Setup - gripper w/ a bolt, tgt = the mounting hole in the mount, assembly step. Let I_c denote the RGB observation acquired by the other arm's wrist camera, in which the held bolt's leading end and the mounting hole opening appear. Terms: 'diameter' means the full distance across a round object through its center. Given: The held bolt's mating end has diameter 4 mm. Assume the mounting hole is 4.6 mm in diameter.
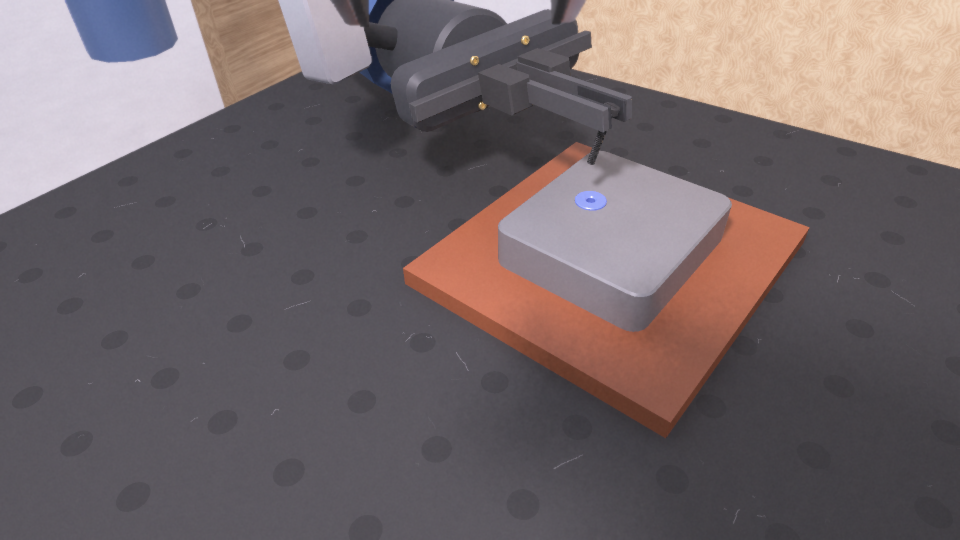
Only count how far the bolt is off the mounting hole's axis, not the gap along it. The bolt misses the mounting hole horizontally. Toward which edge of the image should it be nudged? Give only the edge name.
right
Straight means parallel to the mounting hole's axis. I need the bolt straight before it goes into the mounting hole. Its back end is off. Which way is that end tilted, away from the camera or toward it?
Away from the camera.
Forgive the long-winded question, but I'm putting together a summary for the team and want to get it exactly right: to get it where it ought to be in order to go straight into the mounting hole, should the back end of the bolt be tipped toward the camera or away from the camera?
Toward
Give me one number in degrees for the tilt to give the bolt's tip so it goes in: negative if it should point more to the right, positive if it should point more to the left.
-13.0°
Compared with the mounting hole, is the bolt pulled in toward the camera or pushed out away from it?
Pushed out
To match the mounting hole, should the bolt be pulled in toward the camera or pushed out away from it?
Pulled in
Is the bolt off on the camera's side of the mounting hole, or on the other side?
the other side
